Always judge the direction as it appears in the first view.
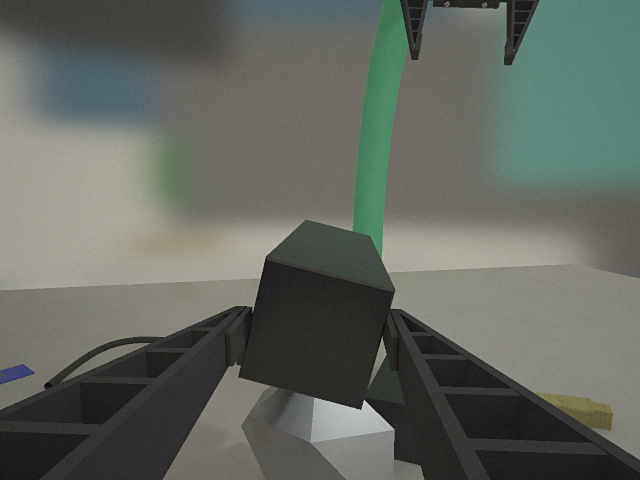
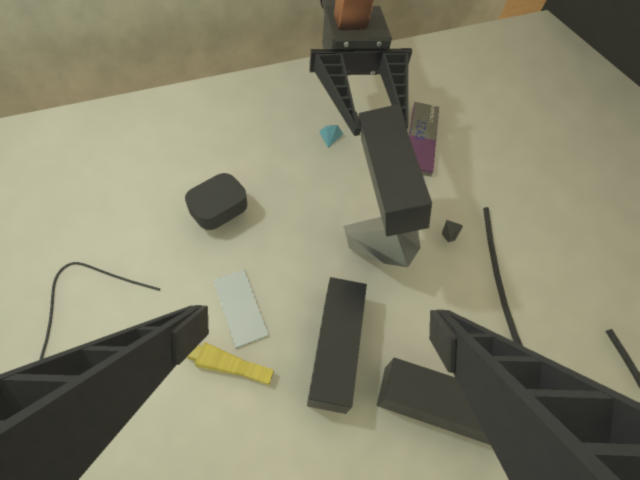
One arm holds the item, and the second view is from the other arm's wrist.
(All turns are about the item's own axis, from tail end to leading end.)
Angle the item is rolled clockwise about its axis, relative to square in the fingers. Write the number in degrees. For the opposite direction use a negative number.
14

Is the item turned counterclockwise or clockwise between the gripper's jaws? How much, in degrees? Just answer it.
clockwise, 14°
